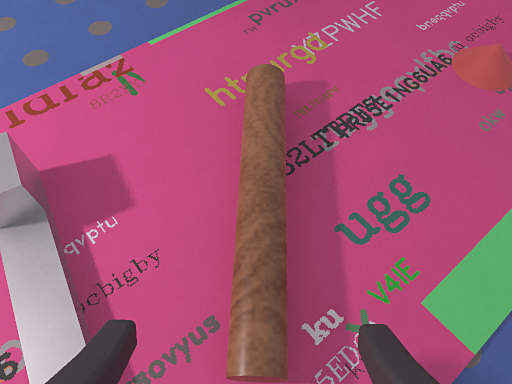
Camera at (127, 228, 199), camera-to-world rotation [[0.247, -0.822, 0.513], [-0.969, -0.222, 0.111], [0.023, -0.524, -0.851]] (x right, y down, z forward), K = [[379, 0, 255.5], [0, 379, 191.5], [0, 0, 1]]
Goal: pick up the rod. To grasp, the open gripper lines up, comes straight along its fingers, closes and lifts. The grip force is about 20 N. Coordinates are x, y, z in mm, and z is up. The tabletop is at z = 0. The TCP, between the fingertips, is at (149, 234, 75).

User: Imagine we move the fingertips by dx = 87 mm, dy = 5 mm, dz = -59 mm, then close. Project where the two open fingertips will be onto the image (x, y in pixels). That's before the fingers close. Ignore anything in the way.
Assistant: (217, 196) and (339, 199)

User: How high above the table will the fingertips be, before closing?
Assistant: 16 mm

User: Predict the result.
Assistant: It's held firmly, and lifts cleanly.
